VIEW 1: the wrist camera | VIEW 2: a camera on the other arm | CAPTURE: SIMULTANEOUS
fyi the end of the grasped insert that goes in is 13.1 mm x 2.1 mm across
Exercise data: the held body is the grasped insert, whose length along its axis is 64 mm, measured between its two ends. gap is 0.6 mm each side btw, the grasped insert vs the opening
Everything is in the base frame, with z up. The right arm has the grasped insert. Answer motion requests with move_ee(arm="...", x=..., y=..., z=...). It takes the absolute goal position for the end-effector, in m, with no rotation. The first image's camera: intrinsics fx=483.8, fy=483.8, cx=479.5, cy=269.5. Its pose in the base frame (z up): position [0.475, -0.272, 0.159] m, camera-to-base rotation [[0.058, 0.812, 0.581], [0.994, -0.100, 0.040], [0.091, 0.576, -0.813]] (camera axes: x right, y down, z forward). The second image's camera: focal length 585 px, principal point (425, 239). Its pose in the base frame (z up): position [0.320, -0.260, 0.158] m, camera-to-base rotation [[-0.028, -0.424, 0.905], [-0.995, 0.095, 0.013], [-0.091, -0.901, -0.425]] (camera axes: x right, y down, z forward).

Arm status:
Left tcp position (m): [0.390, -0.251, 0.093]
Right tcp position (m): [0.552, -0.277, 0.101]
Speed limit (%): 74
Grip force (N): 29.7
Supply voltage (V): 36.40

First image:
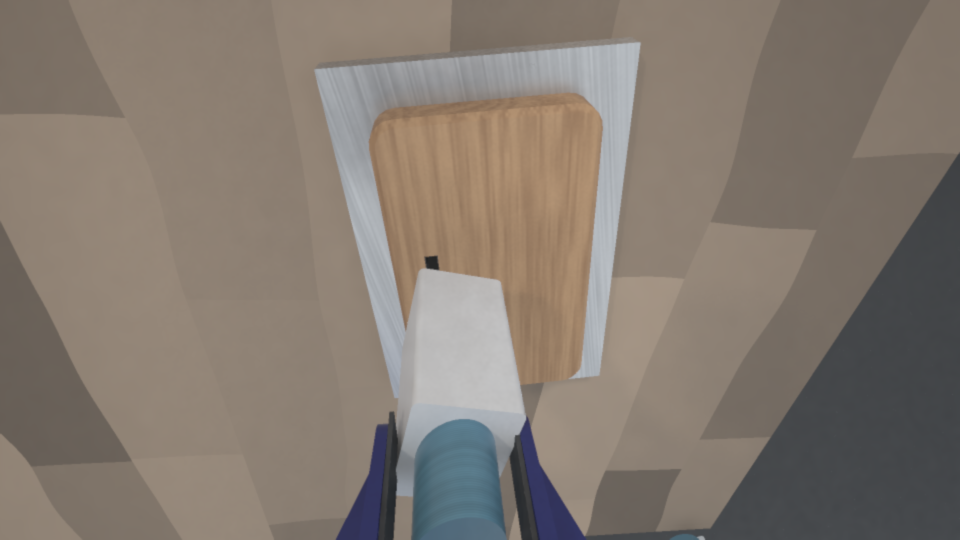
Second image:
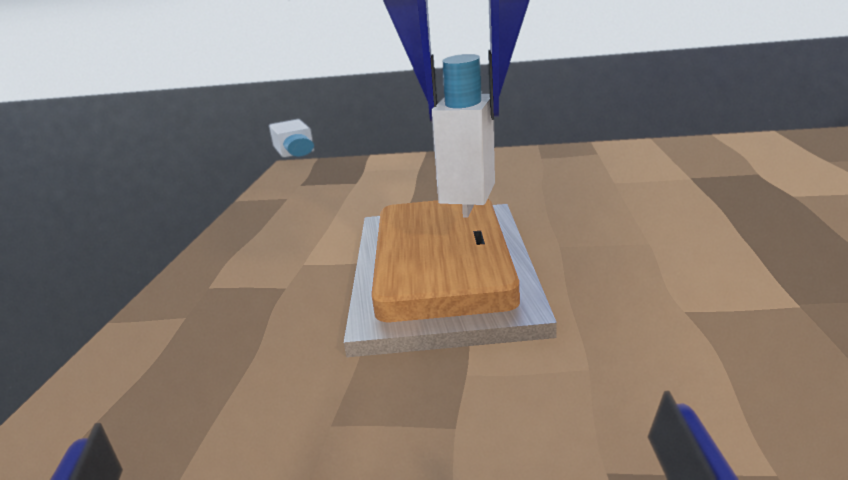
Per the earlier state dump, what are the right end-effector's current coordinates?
[0.552, -0.277, 0.101]

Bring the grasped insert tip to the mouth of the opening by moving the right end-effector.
move_ee(arm="right", x=0.557, y=-0.281, z=0.086)
